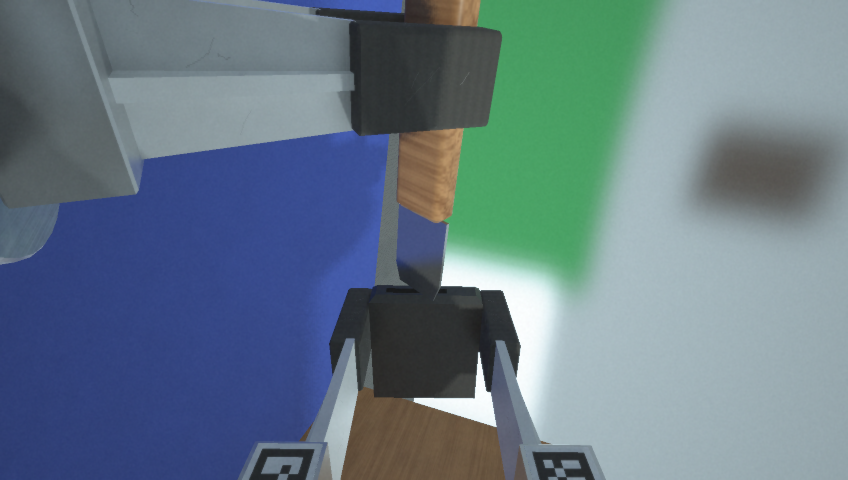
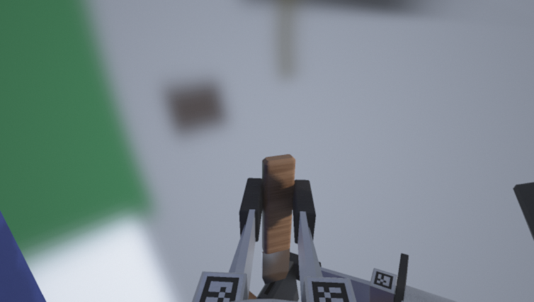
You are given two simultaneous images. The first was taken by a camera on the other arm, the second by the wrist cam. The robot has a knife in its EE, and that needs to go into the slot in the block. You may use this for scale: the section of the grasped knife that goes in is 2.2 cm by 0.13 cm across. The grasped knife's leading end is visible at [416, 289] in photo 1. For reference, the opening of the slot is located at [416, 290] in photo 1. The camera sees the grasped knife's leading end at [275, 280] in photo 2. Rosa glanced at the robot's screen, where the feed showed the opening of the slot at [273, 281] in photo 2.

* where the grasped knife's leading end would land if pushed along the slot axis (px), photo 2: [275, 282]
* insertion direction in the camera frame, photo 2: [0.15, 0.90, 0.40]
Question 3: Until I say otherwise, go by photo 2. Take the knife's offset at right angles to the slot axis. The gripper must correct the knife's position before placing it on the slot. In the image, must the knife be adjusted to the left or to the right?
To the left
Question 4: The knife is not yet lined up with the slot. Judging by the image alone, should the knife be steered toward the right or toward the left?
Toward the left
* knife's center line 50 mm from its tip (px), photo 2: [276, 232]
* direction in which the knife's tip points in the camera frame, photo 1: [-0.08, 0.84, 0.54]
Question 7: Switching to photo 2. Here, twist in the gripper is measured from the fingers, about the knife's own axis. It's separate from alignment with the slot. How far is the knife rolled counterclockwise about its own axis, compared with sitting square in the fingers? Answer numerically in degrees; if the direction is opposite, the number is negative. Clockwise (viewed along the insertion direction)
21
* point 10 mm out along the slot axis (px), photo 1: [416, 268]
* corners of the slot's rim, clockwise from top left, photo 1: [386, 288], [446, 288], [447, 293], [385, 292]
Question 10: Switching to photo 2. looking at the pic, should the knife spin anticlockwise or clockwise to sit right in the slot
anticlockwise
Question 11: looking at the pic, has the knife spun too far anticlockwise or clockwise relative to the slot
clockwise
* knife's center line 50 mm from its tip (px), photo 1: [426, 169]
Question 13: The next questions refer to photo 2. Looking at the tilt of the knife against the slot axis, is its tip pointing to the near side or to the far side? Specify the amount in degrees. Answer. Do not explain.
far side, 2°
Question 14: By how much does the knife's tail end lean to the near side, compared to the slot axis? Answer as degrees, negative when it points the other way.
2
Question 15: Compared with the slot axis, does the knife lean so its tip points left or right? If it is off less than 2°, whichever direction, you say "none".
left
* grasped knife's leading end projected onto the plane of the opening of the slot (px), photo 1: [416, 293]
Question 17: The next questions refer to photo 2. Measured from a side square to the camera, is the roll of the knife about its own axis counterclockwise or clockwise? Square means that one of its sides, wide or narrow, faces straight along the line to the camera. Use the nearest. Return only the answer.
counterclockwise
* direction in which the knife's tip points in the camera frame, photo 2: [-0.01, 0.91, 0.42]
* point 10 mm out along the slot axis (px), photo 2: [271, 272]
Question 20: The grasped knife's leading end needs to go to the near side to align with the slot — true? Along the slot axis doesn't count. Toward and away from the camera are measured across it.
no
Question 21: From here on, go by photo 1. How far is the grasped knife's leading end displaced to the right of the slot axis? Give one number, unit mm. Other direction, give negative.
-0.1
